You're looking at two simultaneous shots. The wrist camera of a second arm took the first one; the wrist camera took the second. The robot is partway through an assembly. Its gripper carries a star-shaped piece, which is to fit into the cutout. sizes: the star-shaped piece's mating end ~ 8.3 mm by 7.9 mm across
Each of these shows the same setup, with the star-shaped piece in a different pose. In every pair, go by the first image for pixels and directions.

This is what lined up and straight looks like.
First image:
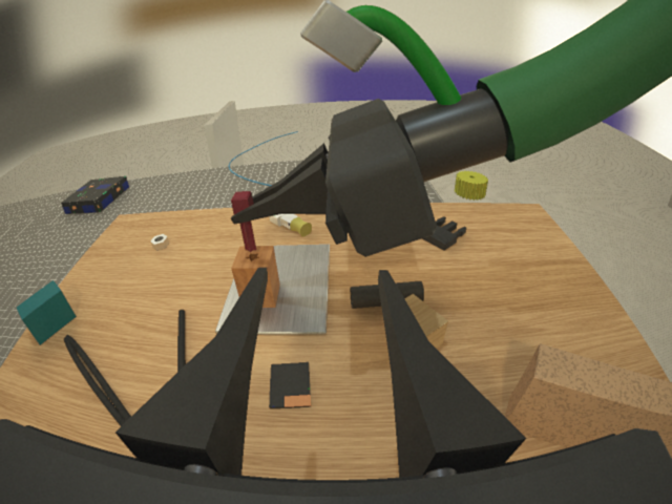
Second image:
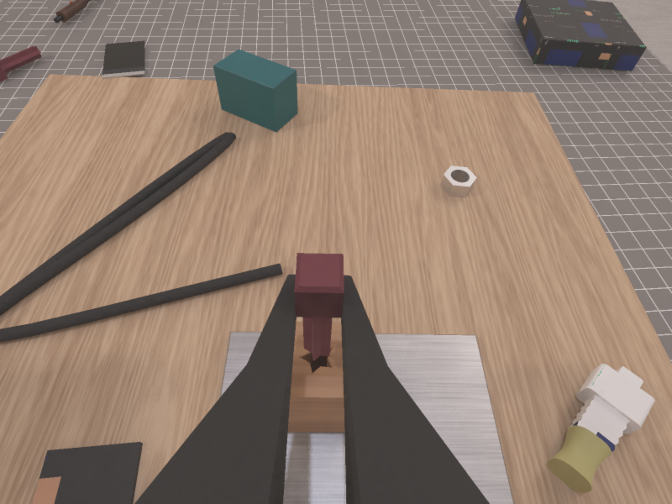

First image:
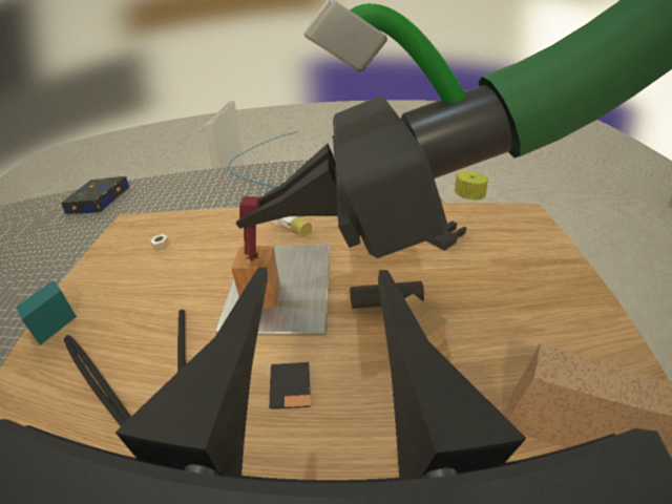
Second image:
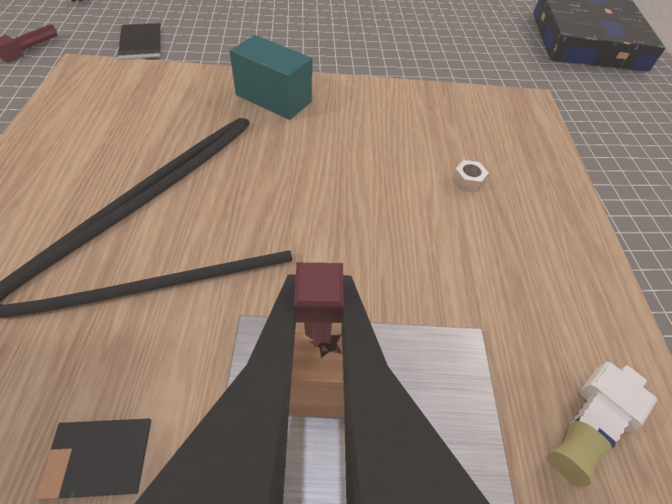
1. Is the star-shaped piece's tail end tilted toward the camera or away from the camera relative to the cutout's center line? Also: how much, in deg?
Toward, 4°

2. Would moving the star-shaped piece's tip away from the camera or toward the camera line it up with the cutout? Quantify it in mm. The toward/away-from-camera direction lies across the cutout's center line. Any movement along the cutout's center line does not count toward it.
Away, 2.6 mm

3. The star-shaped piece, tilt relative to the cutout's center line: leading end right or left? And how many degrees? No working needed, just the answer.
Left, 8°
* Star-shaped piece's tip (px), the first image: x=250, y=253
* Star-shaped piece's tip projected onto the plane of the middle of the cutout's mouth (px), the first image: x=251, y=259
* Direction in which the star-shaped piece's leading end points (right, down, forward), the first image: [-0.12, 0.80, 0.58]
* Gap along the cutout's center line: 4.3 mm

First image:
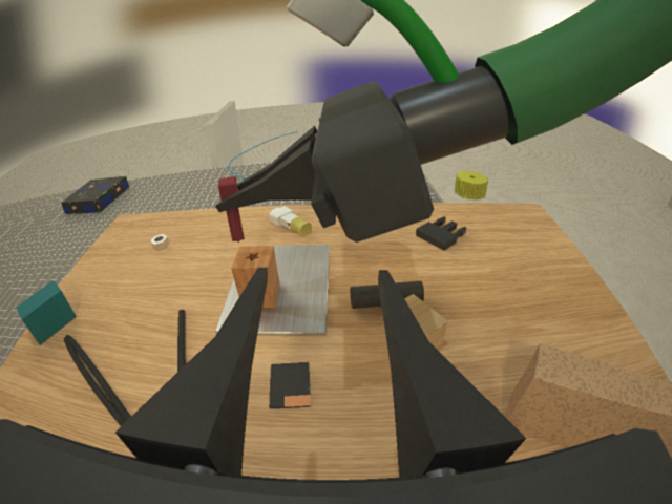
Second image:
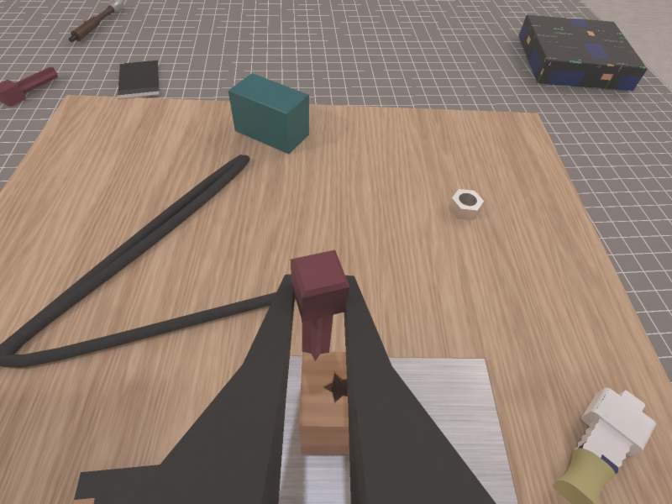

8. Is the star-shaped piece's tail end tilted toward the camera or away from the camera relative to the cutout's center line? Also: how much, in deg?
Away, 1°

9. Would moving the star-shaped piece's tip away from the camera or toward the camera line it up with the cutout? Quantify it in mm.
Away, 6.2 mm

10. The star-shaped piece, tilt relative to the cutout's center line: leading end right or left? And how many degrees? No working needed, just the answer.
Left, 1°
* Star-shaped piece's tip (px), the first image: x=238, y=239
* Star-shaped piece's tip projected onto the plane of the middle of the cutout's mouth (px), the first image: x=243, y=263
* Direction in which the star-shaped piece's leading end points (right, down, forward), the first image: [0.03, 0.83, 0.56]
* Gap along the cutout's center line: 19.6 mm

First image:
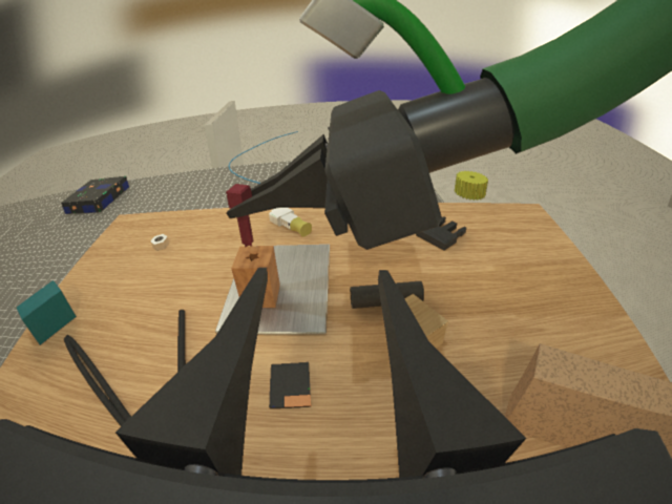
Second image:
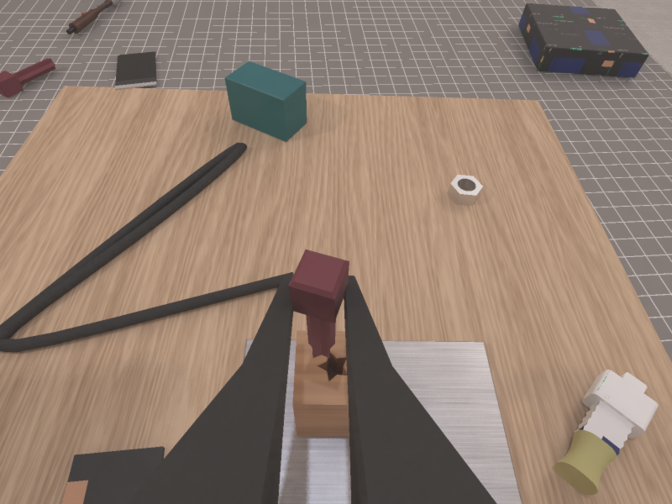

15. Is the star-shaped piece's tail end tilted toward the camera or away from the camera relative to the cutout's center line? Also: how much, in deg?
Toward, 1°

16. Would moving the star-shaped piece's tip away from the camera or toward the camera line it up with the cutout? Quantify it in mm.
Away, 4.0 mm

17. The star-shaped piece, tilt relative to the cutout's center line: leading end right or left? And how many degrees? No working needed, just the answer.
0°
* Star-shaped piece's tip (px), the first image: x=248, y=244
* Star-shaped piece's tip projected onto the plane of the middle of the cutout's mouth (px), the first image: x=251, y=260
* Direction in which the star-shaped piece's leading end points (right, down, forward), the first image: [0.02, 0.81, 0.59]
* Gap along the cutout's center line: 13.3 mm
